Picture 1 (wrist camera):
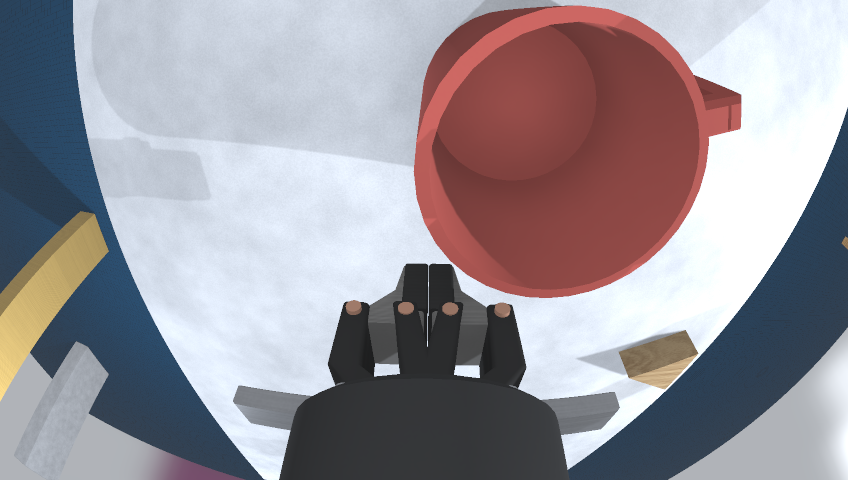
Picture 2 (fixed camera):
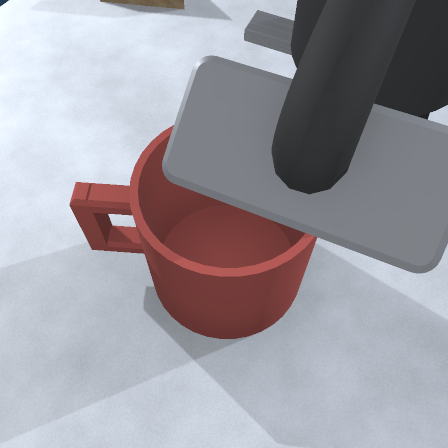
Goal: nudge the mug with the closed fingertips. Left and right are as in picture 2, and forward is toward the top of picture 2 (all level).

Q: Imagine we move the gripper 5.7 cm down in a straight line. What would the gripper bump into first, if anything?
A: The mug
